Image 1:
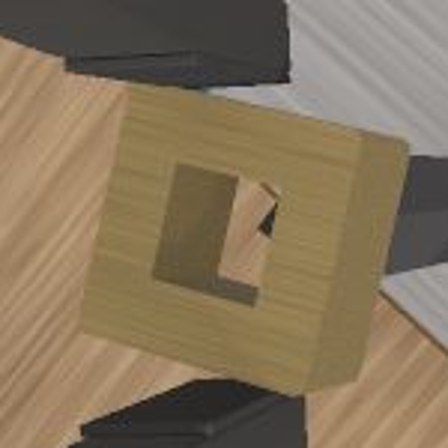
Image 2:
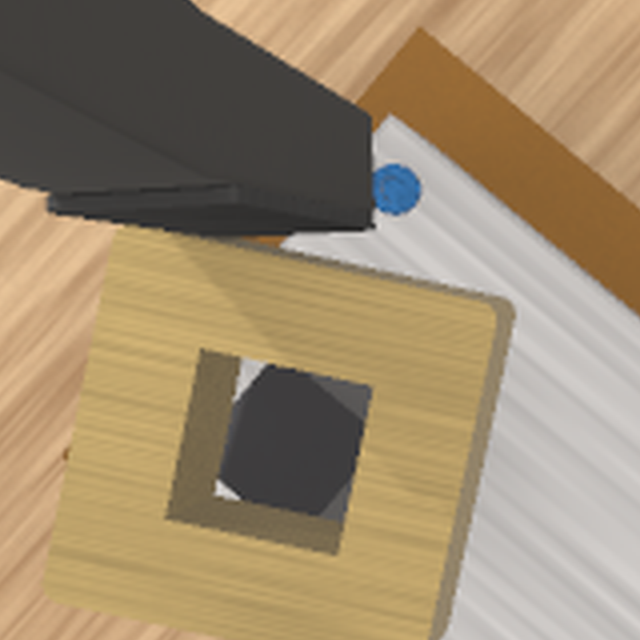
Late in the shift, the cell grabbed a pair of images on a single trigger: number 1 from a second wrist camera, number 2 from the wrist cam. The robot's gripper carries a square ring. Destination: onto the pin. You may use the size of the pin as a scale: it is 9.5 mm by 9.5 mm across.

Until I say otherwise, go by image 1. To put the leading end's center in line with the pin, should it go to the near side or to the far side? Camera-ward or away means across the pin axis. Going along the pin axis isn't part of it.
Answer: Near side
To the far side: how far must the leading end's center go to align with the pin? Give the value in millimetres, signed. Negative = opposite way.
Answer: -2.6
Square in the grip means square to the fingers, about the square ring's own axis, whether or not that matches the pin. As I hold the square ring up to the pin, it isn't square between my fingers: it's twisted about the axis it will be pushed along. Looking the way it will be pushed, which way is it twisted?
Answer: Clockwise
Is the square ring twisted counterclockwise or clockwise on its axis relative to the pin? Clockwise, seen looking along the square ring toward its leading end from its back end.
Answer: Counterclockwise
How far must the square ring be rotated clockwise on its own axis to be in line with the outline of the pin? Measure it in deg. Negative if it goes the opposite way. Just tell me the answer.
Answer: 27
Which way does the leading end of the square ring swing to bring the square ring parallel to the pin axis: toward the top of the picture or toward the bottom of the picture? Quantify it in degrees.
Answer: Up, 4°
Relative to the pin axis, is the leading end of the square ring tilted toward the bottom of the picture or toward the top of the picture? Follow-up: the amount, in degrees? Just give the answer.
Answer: Down, 4°
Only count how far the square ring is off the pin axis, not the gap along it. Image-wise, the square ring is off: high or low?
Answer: Low
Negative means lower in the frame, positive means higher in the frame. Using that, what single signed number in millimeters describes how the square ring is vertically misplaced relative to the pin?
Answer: -0.8 mm
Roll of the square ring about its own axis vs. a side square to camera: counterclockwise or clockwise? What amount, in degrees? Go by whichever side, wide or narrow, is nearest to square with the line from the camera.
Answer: Clockwise, 13°
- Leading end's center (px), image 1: (277, 234)
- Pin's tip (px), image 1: (318, 222)
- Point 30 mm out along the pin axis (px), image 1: (144, 240)
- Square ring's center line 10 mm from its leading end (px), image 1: (222, 234)
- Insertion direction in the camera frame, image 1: [0.26, -0.01, 0.97]
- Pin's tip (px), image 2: (287, 447)
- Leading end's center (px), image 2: (309, 434)
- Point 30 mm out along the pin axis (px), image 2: (147, 472)
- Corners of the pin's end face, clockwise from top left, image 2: (278, 350), (384, 438), (295, 544), (189, 456)
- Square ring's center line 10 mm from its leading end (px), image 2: (273, 450)
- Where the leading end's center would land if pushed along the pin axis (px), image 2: (322, 432)
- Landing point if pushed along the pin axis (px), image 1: (295, 232)
